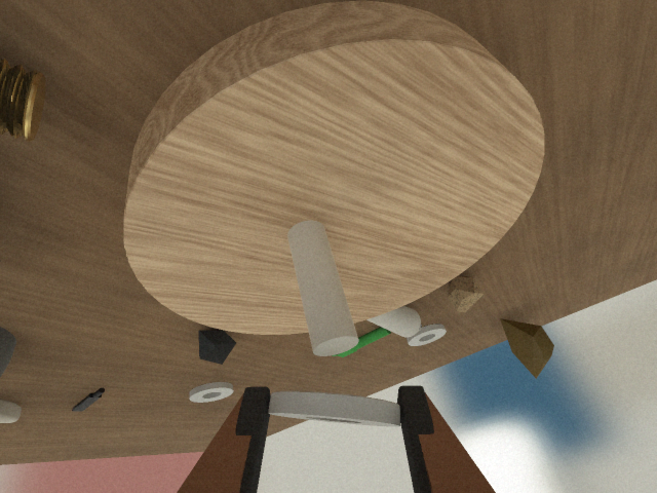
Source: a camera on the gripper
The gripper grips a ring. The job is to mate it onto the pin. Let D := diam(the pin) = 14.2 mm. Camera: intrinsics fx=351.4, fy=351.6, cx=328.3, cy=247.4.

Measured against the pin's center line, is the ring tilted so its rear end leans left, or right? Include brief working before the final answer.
Leading end at [334, 400]
10 mm back along its center line: [332, 439]
If it were straight, that would be at [344, 437]
The difference has a component of 12.1 px left
At about 3.66 px/mm, that's 12.1 / 3.66 = 3.3 mm
Its rear end leans asin(3.3 / 10) = 19° that way, so its leading end points right
Final answer: Left

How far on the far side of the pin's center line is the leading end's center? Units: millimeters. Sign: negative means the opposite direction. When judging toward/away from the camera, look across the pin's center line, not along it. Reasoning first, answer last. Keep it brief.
Leading end at [334, 400], pin at [336, 346]
Gap along the axis ≈ 13.2 mm
Pushed straight on, it lands at [324, 356]
Its miss has a component of 5.9 px away from the camera
Scale that way ≈ 1.1 px/mm
Offset = 5.9 / 1.1 = 5.4 mm
Final answer: 5.4

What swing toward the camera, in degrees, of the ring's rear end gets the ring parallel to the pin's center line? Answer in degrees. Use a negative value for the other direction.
6
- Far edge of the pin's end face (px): [337, 354]
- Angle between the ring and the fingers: 34°
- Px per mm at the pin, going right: 3.3
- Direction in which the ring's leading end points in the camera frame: [0.09, -0.88, 0.47]
